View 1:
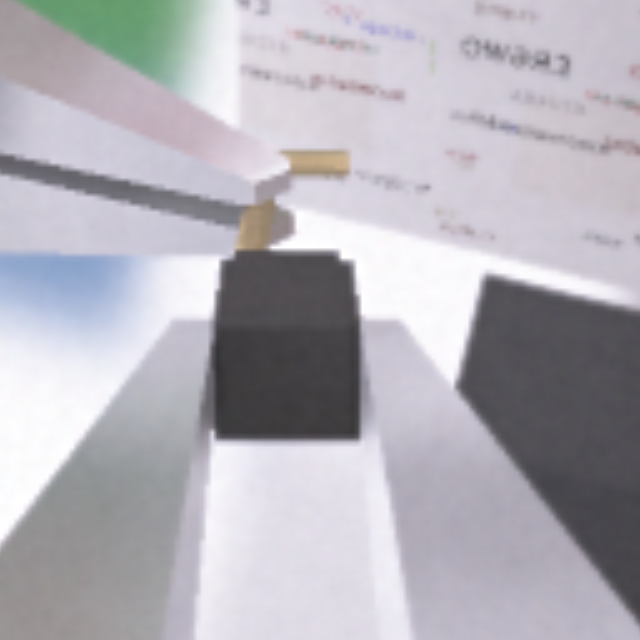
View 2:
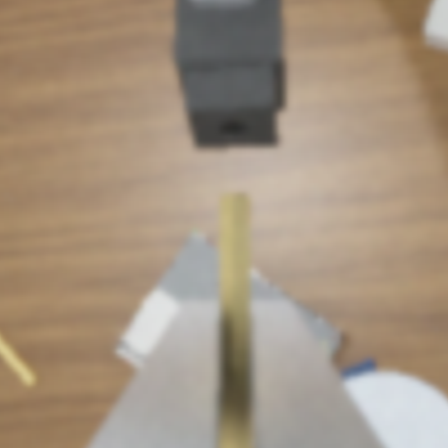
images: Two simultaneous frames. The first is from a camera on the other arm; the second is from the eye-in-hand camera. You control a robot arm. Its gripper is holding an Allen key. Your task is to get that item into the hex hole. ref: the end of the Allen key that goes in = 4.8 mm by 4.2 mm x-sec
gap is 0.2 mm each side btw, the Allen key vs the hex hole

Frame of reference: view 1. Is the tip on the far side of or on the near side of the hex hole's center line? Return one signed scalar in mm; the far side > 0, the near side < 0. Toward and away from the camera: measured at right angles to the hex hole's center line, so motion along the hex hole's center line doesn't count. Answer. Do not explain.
+0.9

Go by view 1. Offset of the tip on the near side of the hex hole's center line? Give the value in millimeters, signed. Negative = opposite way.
-0.9

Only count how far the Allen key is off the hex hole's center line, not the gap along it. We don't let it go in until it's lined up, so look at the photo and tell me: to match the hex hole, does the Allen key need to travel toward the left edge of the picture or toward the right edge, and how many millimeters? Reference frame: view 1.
Toward the right edge, 5.5 mm

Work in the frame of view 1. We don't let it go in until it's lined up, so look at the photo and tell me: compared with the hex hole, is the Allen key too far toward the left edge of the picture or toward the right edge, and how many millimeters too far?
Toward the left edge, 5.5 mm

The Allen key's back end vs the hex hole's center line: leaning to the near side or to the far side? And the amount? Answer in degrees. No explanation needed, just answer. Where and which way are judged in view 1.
Near side, 1°

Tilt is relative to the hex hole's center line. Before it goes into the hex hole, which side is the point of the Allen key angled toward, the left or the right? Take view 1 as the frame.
It's angled toward the left.

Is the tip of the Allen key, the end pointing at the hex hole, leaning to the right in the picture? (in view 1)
No

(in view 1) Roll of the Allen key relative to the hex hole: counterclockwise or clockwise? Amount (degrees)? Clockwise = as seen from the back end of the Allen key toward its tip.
Can't tell exactly from this view: probably between 13° clockwise and 21° counterclockwise. I'd look again from closer, or from another side.

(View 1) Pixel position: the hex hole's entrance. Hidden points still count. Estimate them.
[287, 293]

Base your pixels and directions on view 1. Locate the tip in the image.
[249, 257]

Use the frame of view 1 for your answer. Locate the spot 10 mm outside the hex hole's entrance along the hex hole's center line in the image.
[287, 263]

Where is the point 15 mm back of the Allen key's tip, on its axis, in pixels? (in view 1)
[257, 218]

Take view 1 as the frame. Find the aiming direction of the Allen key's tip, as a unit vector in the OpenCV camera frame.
[-0.06, 0.26, -0.96]

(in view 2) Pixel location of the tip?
[235, 196]

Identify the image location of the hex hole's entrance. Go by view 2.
[233, 129]

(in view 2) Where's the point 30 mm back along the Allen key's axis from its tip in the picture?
[235, 418]

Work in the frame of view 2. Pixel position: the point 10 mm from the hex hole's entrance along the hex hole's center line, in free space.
[233, 190]

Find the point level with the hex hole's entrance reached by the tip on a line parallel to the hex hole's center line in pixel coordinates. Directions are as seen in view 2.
[234, 112]

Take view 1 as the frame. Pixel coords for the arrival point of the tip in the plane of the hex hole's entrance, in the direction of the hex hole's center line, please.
[245, 298]

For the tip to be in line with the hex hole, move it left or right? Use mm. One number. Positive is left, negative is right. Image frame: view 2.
+0.2
